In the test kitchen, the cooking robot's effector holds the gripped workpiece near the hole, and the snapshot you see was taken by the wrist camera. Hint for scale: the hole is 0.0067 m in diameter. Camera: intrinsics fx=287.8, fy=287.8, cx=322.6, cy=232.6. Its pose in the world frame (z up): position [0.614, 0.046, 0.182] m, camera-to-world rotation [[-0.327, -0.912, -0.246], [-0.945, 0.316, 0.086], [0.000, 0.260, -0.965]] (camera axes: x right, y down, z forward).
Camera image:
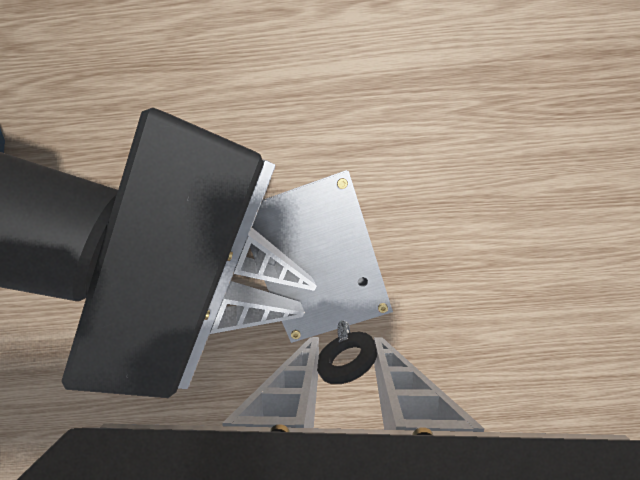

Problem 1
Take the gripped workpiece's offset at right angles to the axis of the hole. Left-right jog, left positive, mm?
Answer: -15.7 mm
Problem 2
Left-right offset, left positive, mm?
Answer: 15.7 mm
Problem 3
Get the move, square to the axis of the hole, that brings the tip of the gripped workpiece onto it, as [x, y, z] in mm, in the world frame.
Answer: [-2.8, -15.5, 0.0]
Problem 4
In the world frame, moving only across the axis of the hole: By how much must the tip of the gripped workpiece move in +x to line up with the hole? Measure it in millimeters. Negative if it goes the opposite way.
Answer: -2.8
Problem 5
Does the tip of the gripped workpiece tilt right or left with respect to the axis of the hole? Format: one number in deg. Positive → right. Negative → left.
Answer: 0.0
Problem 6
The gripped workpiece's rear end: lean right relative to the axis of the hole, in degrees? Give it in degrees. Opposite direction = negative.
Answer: 0.0
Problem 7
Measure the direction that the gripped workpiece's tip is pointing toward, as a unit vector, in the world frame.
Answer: [-0.05, 0.01, -1.00]
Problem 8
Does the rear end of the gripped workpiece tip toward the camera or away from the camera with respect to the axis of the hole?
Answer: Toward
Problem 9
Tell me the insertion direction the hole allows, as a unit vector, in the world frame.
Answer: [0.00, 0.00, -1.00]
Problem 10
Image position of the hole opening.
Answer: (362, 281)
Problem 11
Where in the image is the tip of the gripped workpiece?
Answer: (343, 325)
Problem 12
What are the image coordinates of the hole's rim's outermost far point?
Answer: (363, 286)
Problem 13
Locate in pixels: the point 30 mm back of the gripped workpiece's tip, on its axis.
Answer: (347, 366)
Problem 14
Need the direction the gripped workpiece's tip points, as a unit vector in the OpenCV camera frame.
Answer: [0.01, -0.21, 0.98]
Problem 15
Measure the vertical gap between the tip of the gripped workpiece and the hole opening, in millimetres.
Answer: 45.3 mm
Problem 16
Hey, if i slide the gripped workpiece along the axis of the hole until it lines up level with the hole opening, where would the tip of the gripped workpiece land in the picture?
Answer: (338, 285)
